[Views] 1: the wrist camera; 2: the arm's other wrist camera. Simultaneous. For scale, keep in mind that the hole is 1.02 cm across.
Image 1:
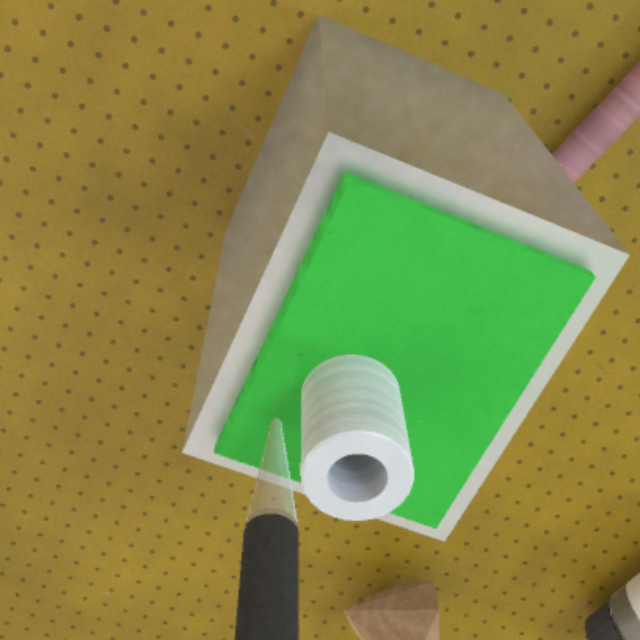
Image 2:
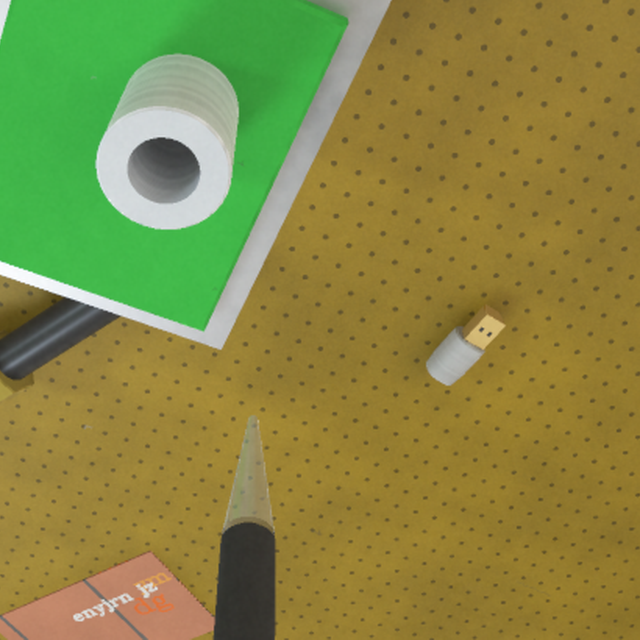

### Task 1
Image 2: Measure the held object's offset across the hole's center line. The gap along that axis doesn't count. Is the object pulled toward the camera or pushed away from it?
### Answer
pushed

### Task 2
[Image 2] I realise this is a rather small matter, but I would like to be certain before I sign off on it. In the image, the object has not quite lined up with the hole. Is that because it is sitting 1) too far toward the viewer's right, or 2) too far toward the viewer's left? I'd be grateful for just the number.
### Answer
1

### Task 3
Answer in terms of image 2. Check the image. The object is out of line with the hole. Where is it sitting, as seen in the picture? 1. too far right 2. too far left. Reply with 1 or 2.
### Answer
1

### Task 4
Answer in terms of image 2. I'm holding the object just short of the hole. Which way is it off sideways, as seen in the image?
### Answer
Right.
